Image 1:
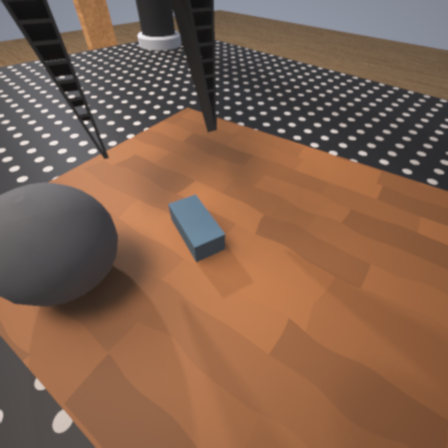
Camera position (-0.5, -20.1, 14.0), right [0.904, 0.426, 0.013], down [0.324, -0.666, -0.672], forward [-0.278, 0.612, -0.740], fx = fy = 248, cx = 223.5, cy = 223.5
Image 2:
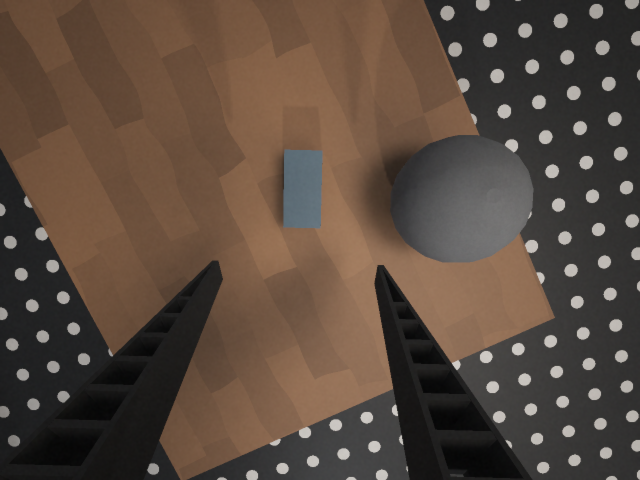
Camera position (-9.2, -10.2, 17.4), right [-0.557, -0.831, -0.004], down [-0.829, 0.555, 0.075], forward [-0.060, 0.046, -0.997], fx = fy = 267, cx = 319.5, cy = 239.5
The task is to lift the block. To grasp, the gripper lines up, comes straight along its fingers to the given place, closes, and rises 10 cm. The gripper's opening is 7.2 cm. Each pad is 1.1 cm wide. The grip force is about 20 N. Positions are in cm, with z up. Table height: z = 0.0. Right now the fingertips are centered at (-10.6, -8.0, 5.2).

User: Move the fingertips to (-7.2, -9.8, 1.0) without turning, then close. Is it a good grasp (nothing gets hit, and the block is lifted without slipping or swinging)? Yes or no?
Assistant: Yes

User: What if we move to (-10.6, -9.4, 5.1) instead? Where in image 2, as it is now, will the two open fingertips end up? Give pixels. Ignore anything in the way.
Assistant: (246, 253) and (400, 257)

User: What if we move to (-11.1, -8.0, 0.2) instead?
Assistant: (254, 261) and (364, 264)

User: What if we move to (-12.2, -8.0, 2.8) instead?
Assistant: (253, 285) and (382, 289)
